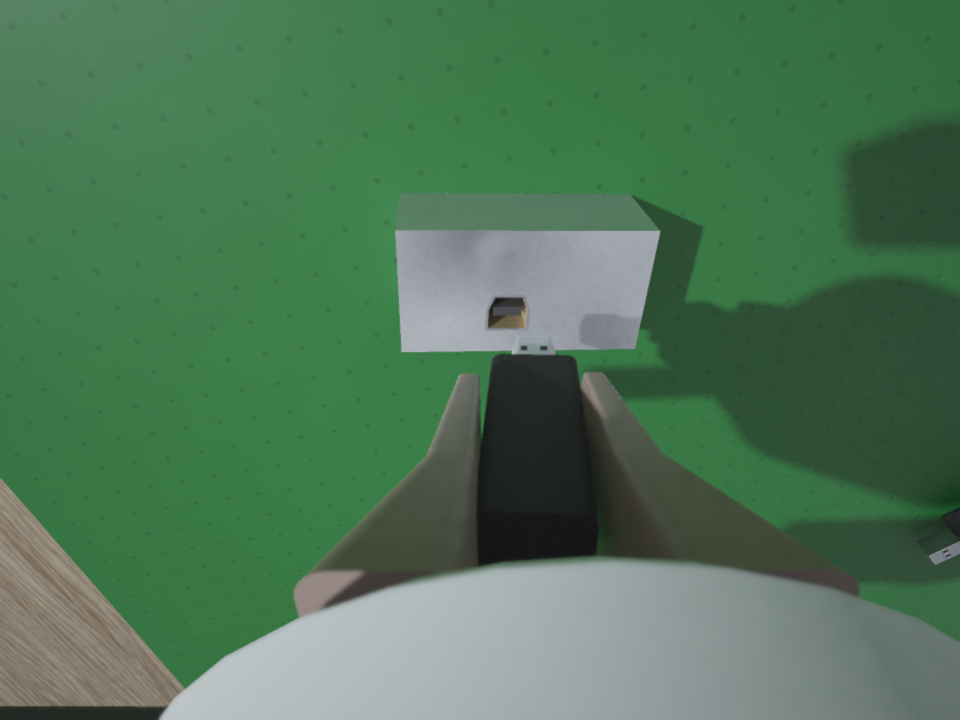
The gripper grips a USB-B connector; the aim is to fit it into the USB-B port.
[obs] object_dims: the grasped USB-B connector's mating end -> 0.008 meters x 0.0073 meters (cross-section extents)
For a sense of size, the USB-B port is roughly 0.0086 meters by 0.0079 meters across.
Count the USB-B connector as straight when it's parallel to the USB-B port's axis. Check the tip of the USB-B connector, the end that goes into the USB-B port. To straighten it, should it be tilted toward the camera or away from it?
Toward the camera

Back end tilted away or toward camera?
toward

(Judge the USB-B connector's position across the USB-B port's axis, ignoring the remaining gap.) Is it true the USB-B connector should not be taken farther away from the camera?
No

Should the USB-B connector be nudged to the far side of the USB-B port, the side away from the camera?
Yes

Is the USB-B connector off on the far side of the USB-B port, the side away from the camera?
No

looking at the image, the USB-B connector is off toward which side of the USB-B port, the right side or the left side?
the right side

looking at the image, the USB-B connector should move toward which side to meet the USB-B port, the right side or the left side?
the left side

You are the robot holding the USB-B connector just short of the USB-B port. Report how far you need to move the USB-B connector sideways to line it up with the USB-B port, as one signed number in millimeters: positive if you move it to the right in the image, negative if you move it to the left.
-3 mm

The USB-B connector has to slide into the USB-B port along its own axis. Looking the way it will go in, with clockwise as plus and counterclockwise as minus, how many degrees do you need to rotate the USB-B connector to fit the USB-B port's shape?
+3.1°

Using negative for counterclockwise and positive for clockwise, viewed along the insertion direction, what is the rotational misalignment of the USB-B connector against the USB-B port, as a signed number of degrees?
-3.1°

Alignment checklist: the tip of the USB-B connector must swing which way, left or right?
left
